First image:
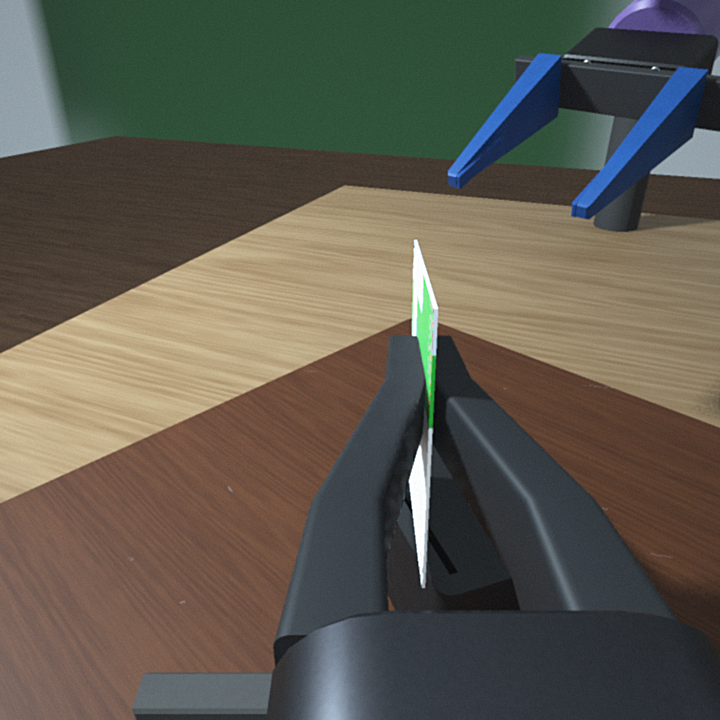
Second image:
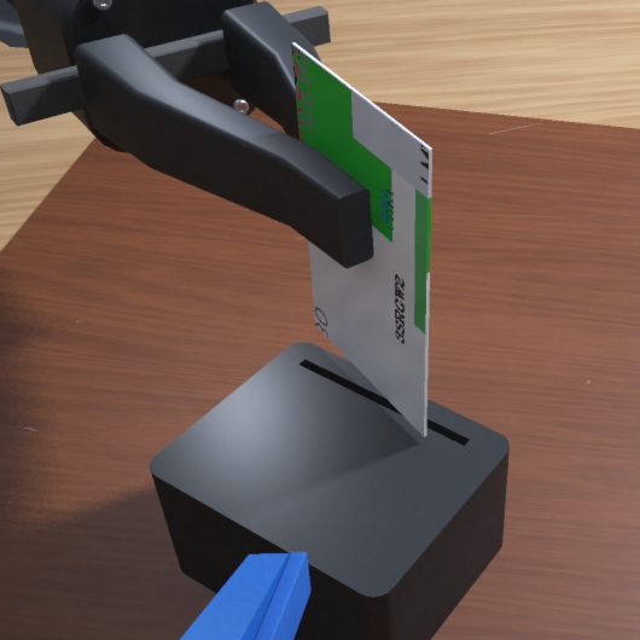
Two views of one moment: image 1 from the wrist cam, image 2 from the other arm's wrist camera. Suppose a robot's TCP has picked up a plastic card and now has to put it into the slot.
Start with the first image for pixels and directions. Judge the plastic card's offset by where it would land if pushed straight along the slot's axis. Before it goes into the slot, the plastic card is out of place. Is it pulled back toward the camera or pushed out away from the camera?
Pulled back

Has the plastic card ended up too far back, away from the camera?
No

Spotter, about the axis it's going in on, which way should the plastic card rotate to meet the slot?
Counterclockwise

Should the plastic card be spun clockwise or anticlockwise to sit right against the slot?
anticlockwise

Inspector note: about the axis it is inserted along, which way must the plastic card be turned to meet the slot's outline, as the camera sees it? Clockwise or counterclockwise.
counterclockwise
